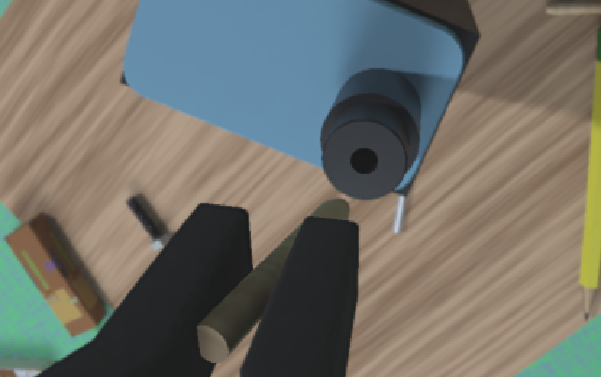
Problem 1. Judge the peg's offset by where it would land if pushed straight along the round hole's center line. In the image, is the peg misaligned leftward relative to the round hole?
Yes

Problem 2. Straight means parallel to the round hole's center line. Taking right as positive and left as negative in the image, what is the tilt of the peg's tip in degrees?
15°
